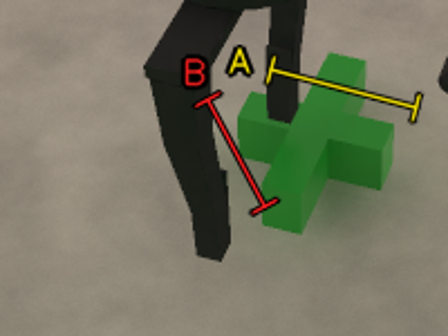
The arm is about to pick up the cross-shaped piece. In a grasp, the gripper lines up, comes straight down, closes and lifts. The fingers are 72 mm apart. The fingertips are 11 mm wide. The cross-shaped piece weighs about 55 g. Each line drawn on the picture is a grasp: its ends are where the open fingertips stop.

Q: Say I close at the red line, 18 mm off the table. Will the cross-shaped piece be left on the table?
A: Yes
